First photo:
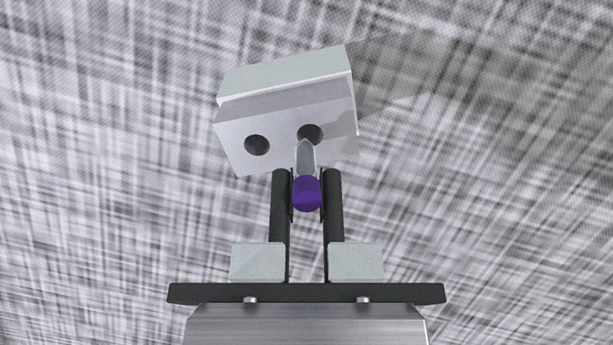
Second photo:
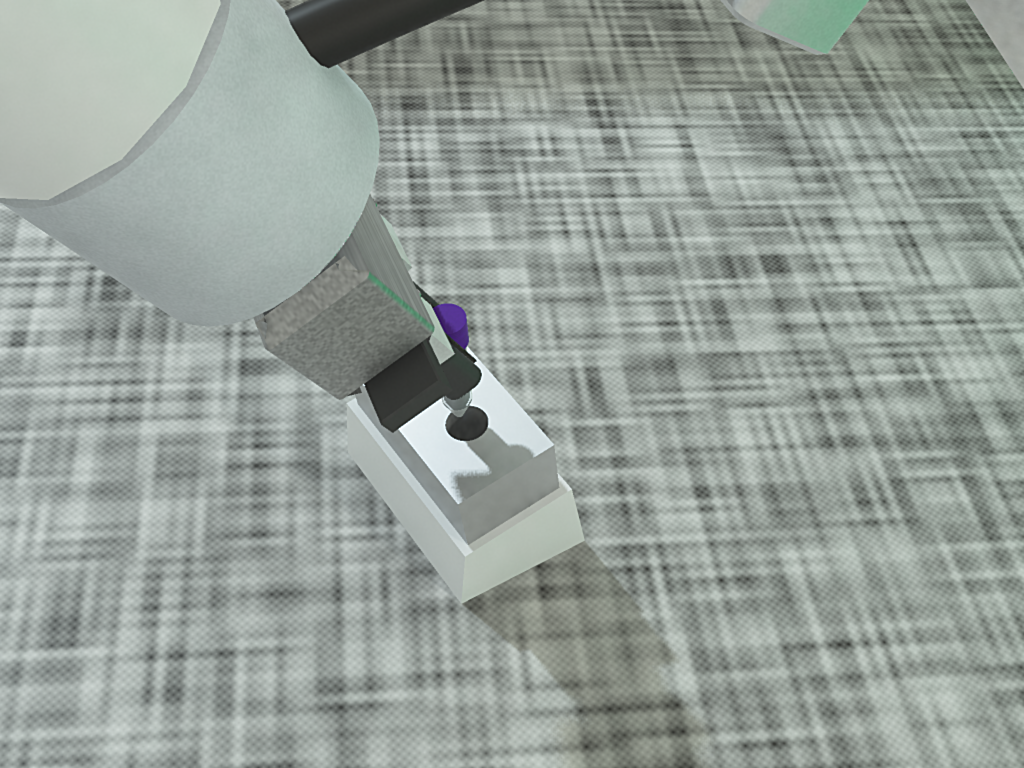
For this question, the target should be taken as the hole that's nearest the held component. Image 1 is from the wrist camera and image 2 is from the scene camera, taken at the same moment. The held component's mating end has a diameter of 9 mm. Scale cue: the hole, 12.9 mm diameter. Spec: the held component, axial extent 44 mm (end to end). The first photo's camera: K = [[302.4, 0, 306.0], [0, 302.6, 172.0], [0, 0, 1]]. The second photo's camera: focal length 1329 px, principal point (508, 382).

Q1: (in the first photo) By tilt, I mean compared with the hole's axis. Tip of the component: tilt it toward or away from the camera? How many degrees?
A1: Toward, 2°

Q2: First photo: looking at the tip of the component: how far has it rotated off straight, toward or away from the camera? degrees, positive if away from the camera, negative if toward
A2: +2°

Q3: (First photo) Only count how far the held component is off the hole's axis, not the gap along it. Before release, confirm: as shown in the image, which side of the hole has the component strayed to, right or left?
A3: Left

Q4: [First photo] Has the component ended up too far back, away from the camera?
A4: Yes
